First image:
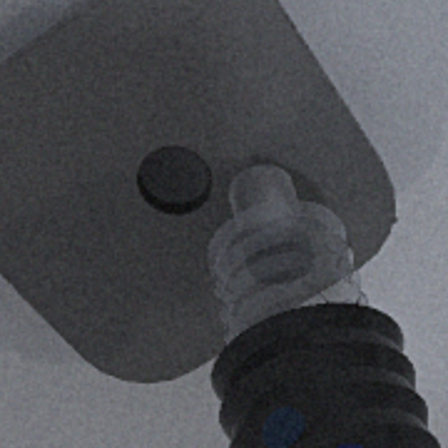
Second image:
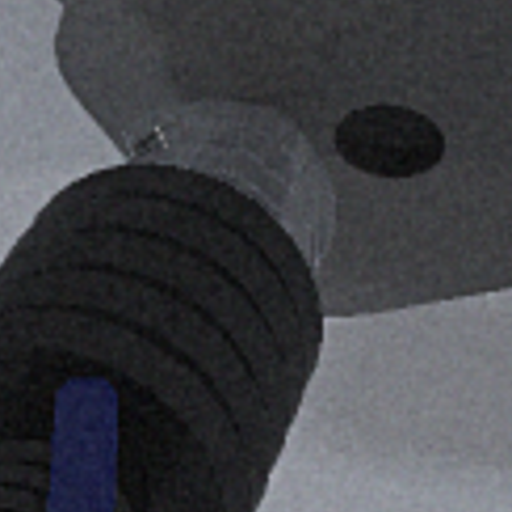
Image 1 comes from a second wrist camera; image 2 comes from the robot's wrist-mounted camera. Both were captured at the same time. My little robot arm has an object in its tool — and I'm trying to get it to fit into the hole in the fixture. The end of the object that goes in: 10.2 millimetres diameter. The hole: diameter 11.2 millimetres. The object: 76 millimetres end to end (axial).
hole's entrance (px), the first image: [175, 181]
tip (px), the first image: [260, 187]
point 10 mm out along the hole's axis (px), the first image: [174, 207]
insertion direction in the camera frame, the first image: [-0.18, -0.56, 0.81]
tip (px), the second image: [259, 147]
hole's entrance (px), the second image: [389, 142]
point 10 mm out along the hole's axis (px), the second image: [378, 217]
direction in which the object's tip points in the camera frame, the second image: [0.26, -0.48, 0.84]
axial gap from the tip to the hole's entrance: 3.4 mm
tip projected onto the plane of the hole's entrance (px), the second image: [264, 122]
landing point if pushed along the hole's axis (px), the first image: [259, 178]
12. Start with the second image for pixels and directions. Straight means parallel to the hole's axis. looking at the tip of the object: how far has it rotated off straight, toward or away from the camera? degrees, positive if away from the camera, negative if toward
+24°
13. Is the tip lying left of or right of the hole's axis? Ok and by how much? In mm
left, 13.2 mm
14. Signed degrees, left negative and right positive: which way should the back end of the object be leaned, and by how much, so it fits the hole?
+8°
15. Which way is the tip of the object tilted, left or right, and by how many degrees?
Right, 8 degrees
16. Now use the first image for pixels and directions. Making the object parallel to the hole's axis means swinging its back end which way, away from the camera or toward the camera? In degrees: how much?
toward, 24°
